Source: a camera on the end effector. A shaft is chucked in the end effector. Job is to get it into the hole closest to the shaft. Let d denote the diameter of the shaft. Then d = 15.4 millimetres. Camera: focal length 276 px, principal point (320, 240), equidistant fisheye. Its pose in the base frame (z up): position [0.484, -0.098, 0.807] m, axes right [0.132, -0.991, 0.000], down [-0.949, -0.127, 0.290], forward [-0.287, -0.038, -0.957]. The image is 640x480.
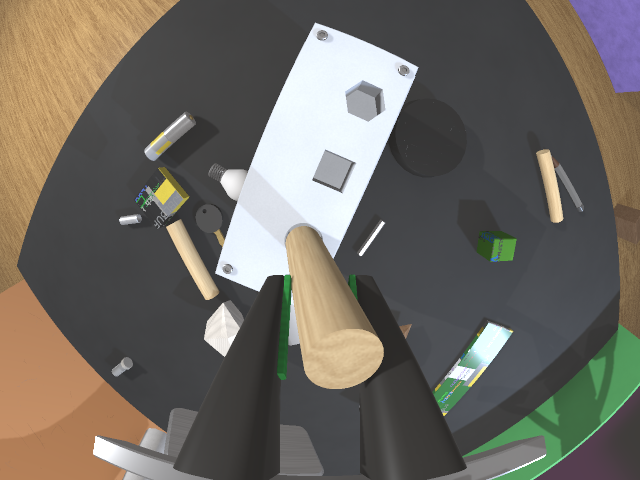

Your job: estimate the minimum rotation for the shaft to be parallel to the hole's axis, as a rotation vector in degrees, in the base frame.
[-9, -1, 0]
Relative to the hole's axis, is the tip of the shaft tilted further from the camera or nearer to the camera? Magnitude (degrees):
Further, 2°
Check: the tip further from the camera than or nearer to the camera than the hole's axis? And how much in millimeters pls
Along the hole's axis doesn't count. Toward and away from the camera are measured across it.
0.0 mm
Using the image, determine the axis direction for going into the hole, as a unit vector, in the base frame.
[0.00, 0.00, -1.00]
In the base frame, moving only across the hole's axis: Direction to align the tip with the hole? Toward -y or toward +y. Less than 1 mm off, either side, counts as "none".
none
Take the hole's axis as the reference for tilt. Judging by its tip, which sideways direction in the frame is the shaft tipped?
Left
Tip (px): (303, 243)
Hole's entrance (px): (303, 241)
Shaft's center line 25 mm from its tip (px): (310, 264)
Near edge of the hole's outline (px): (307, 224)
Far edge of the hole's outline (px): (300, 258)
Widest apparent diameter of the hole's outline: 37 px
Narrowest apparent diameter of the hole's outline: 35 px
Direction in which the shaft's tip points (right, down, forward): [-0.16, -0.28, 0.95]
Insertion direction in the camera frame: [0.00, -0.29, 0.96]
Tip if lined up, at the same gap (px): (303, 243)
